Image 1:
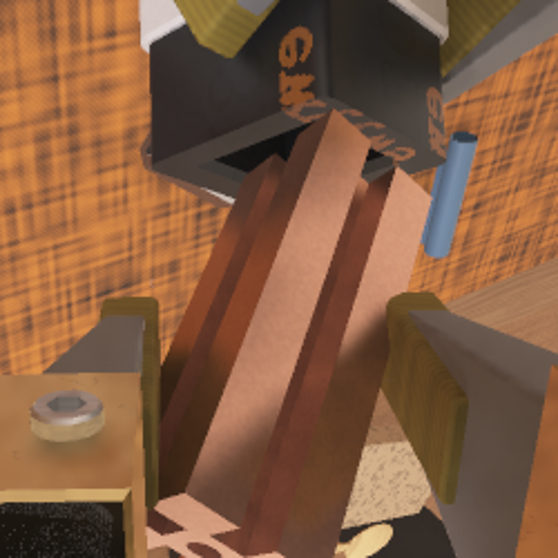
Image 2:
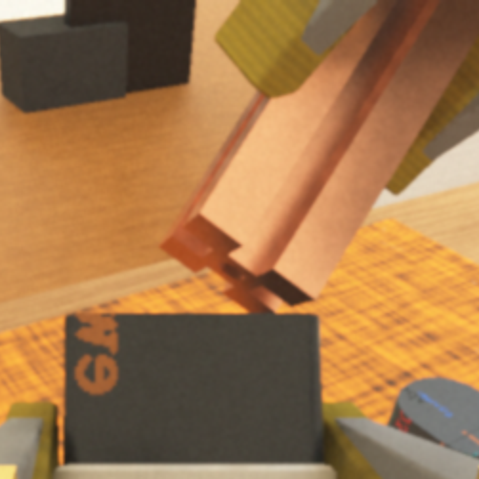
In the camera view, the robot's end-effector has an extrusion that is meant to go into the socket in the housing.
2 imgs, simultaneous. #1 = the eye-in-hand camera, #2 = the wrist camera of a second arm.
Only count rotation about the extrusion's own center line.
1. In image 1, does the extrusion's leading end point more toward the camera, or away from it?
Away
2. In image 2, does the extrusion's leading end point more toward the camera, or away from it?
Toward
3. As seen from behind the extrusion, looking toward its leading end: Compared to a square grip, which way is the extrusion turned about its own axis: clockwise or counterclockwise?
Clockwise
